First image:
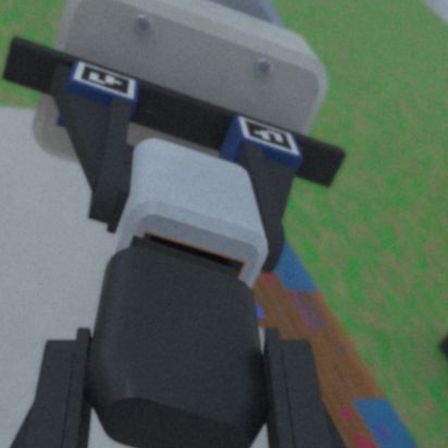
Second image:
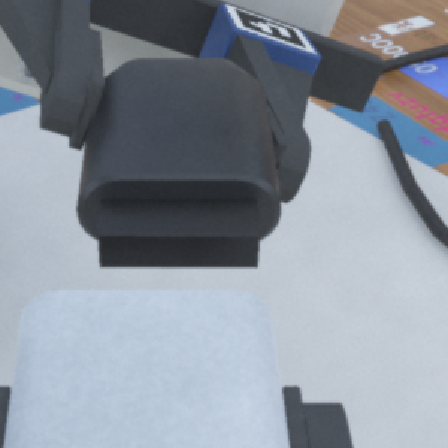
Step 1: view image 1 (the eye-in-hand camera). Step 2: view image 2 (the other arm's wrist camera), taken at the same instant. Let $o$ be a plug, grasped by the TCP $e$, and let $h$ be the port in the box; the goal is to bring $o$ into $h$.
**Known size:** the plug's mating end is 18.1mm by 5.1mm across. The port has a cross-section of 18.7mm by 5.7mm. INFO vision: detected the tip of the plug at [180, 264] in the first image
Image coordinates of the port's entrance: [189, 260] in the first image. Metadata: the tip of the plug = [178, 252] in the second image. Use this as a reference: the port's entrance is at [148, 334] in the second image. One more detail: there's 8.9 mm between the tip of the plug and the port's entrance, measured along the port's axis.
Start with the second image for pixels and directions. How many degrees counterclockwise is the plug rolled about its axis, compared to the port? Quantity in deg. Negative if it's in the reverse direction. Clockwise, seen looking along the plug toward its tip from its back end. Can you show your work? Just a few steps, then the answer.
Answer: Across its tip, its midline runs from [97, 252] to [259, 252]
Matched to the port, that would run from [97, 250] to [259, 253]
So it's rolled about 1° clockwise
Answer: -1
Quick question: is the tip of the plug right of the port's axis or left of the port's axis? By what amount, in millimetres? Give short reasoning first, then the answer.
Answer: Tip at [178, 252], port at [148, 334]
Gap along the axis ≈ 8.9 mm
Pushed straight in, it lands at [180, 309]
Its miss has a component of 32.8 px right
Scale that way ≈ 9.39 px/mm
Offset = 32.8 / 9.39 = 3.5 mm
Answer: right, 3.5 mm
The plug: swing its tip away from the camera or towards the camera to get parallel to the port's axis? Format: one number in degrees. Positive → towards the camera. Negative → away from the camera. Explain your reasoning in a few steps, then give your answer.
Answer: Tip at [178, 252]
30 mm back along its center line: [178, 109]
If it were straight, that would be at [173, 100]
The difference has a component of 9.0 px away from the camera
At about 6.17 px/mm, that's 9.0 / 6.17 = 1.5 mm
Its back end leans asin(1.5 / 30) = 3° that way, so its tip points towards the camera
Answer: -3
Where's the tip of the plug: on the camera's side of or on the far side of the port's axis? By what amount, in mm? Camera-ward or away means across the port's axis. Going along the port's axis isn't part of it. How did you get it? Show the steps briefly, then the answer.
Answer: The second image: tip at [178, 252], port at [148, 334]
The first image: tip at [180, 264], port at [189, 260]
Let g be the gap along the axis, d the offset away from the second image's camera, and s the offset to the right in the second image
s ≈ 3.5 mm
In the second image it looks 9.1 mm out along the axis: 0.74 g - 0.67 d + 0.02 s = 9.1
In the first image it looks 0.4 mm out along the axis: 0.51 g + 0.77 d - 0.37 s = 0.4
Solving: g = 8.9 mm, d = -3.7 mm
Answer: camera's side, 3.7 mm
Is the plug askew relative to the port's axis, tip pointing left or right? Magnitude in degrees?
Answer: left, 1 degree
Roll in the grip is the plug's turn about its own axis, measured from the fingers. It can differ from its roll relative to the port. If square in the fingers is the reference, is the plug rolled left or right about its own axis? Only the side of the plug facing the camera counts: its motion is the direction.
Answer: left
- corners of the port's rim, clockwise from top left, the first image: [145, 232], [244, 262], [232, 288], [134, 259]
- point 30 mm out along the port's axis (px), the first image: [198, 370]
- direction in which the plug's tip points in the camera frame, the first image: [0.02, -0.51, 0.86]
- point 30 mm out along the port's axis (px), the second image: [147, 163]
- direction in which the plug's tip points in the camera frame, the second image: [-0.03, 0.63, -0.77]
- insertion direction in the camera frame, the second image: [0.00, 0.67, -0.74]
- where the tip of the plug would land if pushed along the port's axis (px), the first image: [179, 237]
